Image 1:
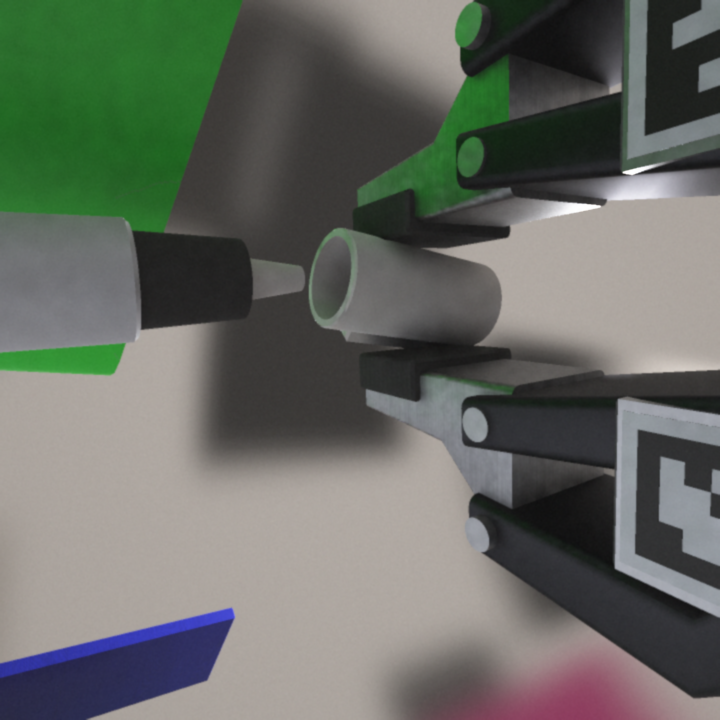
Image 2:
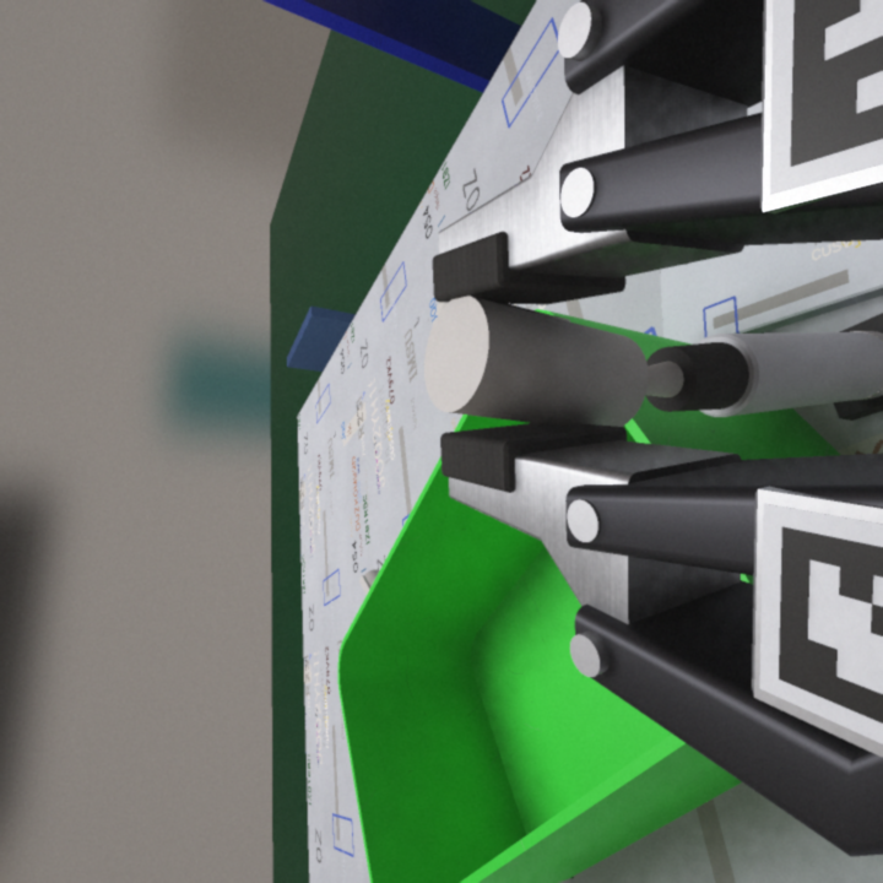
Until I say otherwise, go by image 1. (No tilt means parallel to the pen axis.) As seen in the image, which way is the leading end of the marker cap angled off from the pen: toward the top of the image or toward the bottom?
top

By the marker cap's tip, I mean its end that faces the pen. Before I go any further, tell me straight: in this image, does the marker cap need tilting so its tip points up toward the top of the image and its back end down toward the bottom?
No
